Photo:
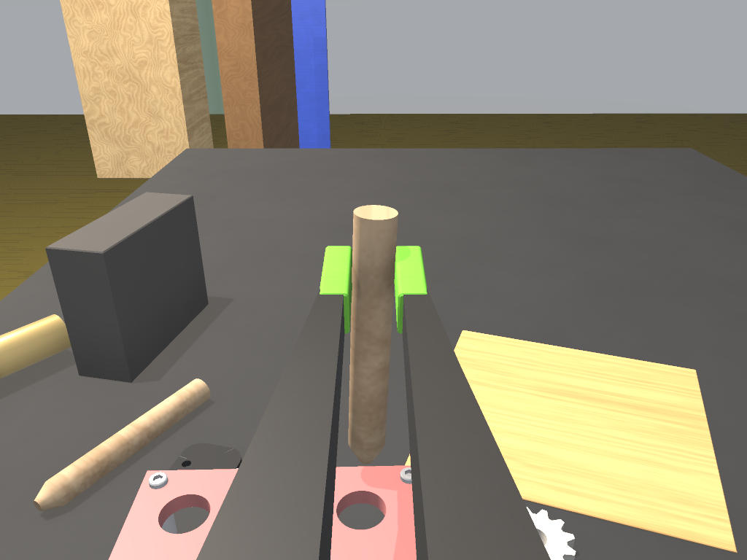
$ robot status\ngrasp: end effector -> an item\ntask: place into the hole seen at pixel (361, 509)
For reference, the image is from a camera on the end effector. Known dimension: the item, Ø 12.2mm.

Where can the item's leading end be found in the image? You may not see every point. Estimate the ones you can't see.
[366, 459]
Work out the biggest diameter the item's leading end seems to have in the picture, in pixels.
14 px
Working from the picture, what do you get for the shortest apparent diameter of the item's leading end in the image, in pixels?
10 px
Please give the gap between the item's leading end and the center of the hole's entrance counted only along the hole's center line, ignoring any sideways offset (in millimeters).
6 mm
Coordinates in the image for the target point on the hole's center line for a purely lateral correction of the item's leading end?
[361, 495]
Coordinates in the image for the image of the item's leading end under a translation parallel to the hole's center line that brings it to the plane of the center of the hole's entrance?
[366, 472]
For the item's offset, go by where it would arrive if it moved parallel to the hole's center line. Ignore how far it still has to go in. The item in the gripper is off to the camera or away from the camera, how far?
Away from the camera, 16 mm.
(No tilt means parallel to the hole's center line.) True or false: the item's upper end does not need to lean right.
true
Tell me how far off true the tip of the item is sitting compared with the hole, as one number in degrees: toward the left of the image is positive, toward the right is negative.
2.3°
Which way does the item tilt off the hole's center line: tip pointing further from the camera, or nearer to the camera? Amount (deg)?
nearer, 0.3°
